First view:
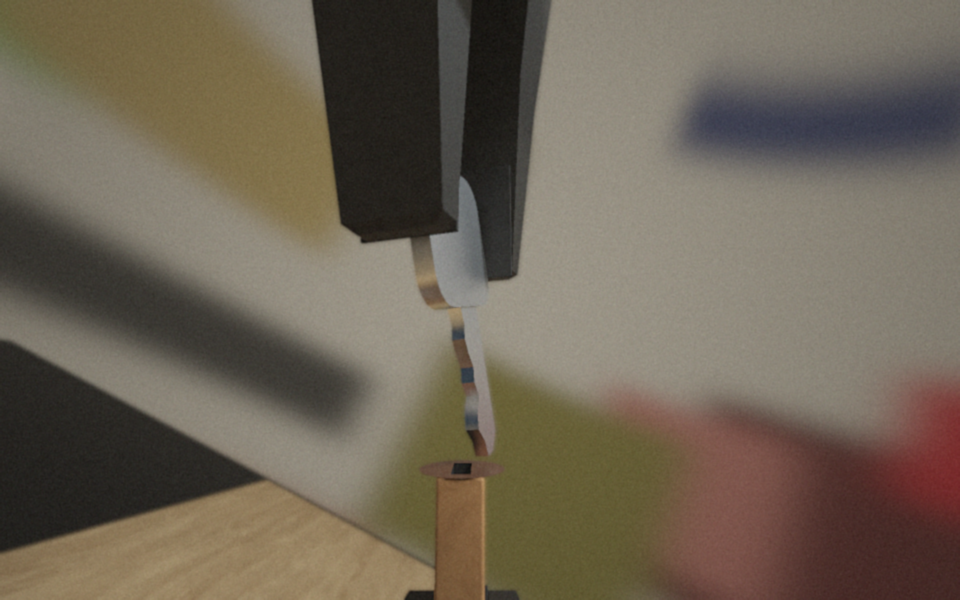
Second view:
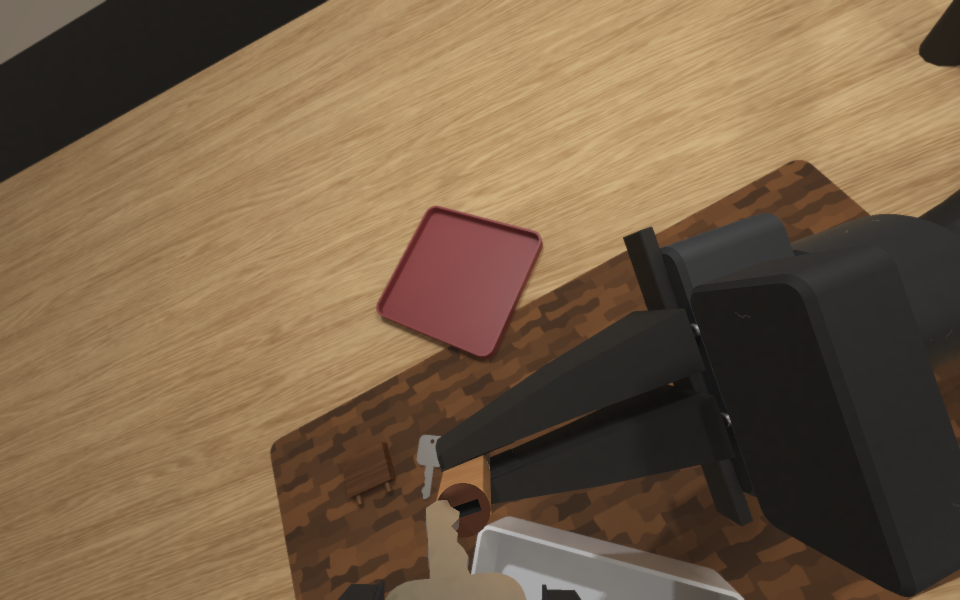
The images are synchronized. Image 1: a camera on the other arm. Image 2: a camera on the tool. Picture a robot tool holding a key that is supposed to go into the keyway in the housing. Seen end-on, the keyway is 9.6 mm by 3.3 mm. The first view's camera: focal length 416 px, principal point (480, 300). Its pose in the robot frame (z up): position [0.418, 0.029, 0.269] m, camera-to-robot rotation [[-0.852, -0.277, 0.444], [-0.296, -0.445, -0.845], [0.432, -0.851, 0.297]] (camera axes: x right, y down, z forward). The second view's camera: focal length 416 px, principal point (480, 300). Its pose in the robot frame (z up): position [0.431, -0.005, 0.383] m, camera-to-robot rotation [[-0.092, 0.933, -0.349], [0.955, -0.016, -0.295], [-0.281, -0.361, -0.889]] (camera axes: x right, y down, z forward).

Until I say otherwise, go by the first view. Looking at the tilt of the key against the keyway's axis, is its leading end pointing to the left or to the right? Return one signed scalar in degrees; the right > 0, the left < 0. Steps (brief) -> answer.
Leading end at (484, 453)
30 mm back along its center line: (459, 294)
If it were straight, that would be at (484, 295)
The difference has a component of 24.2 px to the left
At about 5.16 px/mm, that's 24.2 / 5.16 = 4.7 mm
Its rear end leans asin(4.7 / 30) = 9° that way, so its leading end points to the right
So: 9
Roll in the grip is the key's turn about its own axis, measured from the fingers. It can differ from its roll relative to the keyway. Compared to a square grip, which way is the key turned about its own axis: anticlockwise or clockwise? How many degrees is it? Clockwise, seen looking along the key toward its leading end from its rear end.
1° clockwise
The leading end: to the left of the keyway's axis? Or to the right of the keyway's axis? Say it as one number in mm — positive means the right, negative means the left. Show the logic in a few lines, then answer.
Leading end at (484, 453), keyway at (461, 468)
Gap along the axis ≈ 1.7 mm
Pushed straight in, it lands at (484, 463)
Its miss has a component of 22.4 px to the right
Scale that way ≈ 5.57 px/mm
Offset = 22.4 / 5.57 = 4.0 mm
So: 4.0
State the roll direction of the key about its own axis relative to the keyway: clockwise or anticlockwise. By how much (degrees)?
20° clockwise
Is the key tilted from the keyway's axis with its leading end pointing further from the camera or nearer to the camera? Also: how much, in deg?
8° further
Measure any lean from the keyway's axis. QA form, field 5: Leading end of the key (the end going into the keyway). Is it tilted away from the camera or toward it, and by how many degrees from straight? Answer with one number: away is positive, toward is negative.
8°
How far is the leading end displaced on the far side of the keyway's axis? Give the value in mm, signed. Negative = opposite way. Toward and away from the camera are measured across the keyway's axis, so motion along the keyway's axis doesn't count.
4.5
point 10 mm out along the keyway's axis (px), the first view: (462, 409)
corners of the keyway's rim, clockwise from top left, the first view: (454, 463), (472, 463), (471, 474), (450, 474)
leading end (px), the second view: (442, 504)
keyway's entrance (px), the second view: (463, 510)
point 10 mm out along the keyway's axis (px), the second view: (460, 530)
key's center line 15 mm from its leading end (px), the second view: (446, 542)
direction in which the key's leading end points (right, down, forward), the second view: [-0.17, -0.11, 0.98]
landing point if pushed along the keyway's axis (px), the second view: (442, 501)
